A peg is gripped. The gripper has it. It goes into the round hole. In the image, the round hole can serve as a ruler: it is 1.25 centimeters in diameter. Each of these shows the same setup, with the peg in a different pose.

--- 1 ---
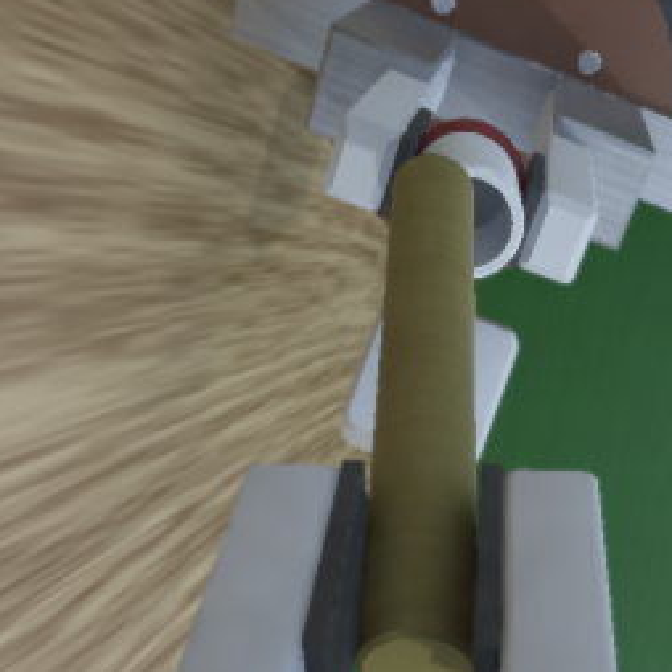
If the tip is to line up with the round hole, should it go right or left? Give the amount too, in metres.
0.0043 m right
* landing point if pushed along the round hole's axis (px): x=433, y=182
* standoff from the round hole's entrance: 0.0035 m

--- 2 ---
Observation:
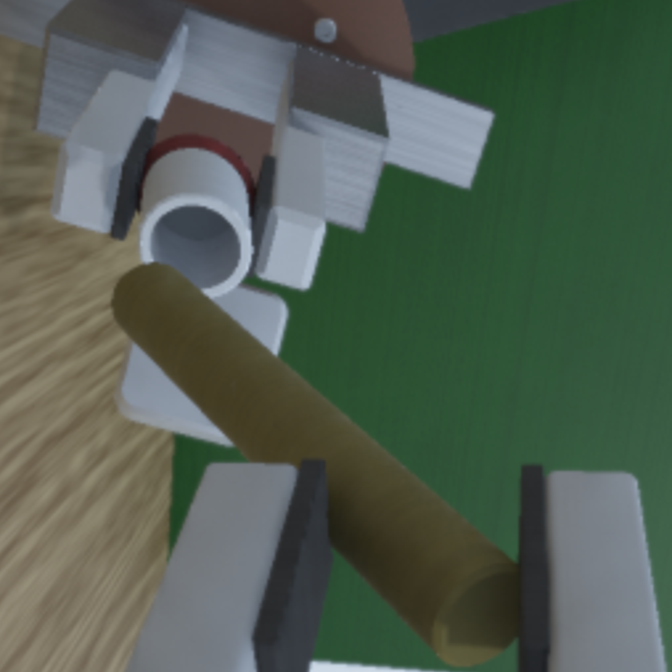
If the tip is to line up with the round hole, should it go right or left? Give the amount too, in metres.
0.0055 m right
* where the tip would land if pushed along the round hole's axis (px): x=154, y=247
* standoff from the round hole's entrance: 0.0183 m

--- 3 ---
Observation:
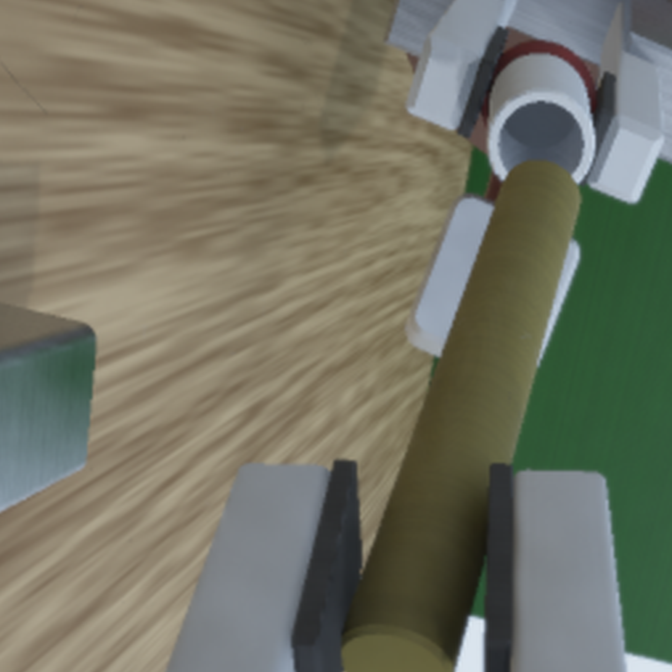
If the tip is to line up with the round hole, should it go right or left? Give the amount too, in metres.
0.0003 m right
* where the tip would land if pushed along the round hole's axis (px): x=538, y=146
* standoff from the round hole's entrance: 0.0204 m

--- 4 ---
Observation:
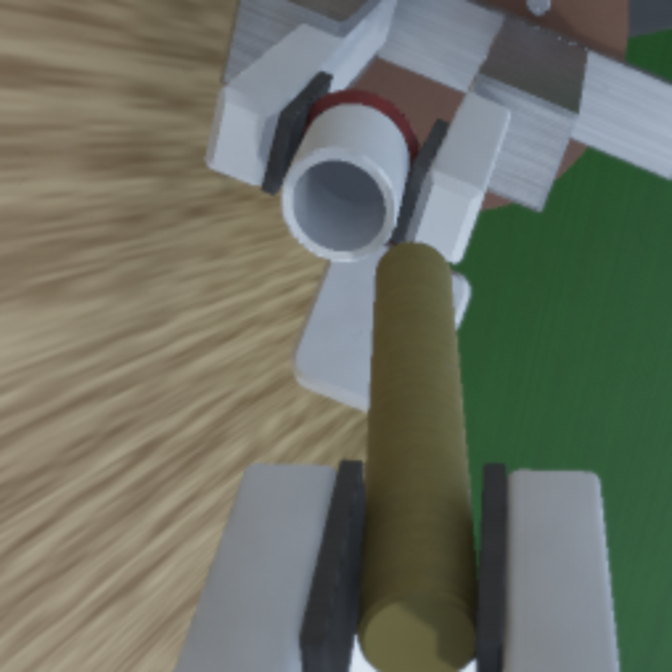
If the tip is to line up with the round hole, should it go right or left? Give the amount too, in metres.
0.0119 m left
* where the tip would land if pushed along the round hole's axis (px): x=414, y=271
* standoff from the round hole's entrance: 0.0019 m

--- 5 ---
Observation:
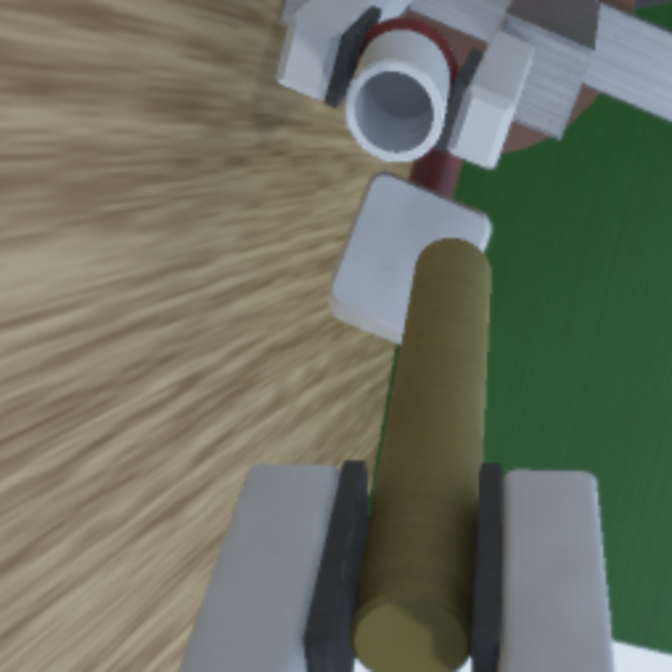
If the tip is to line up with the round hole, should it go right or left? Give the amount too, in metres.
0.0128 m left
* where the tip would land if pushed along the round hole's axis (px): x=463, y=182
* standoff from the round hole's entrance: 0.0371 m

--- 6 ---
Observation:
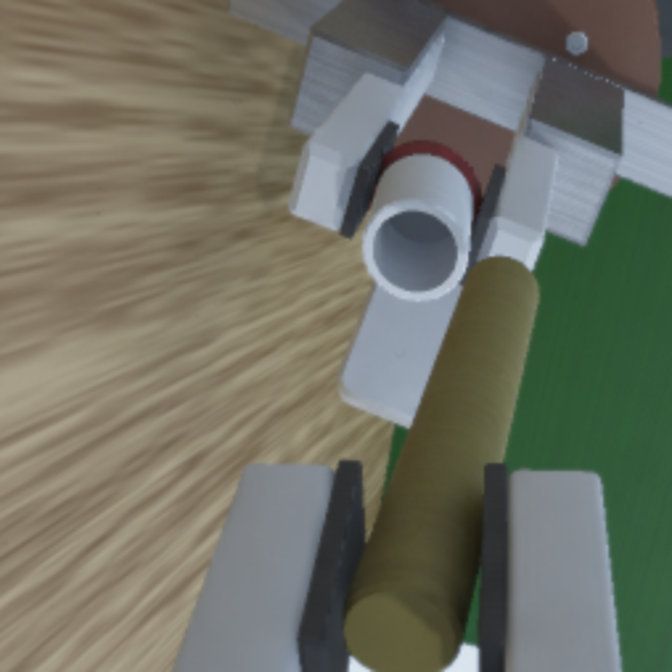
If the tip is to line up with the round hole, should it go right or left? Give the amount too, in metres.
0.0128 m left
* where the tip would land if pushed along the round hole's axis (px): x=502, y=256
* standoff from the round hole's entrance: 0.0124 m
